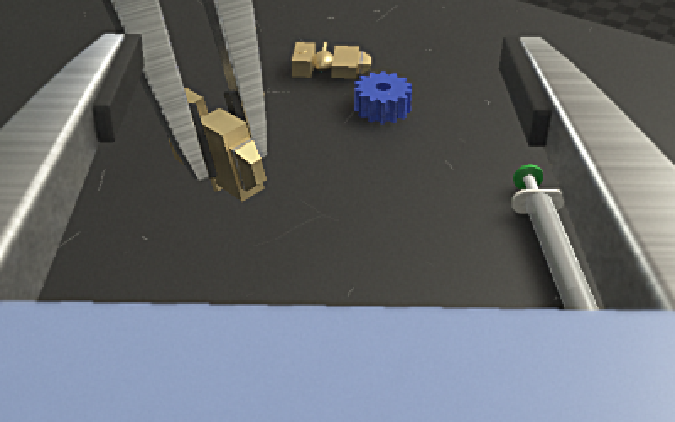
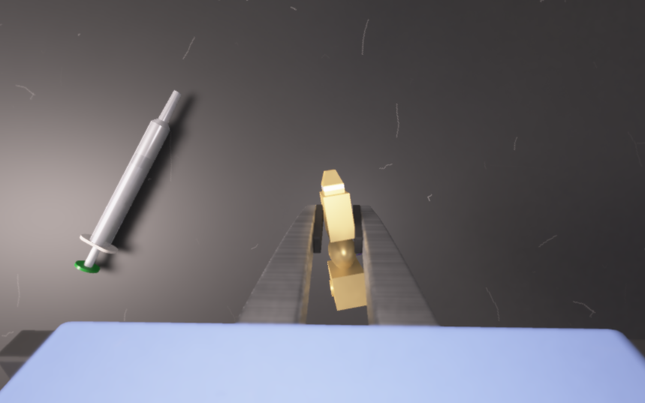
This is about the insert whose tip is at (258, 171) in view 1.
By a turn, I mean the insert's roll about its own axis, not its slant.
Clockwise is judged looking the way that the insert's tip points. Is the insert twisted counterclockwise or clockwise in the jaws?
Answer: clockwise

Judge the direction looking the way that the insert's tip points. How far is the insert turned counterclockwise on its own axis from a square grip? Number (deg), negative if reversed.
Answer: -6
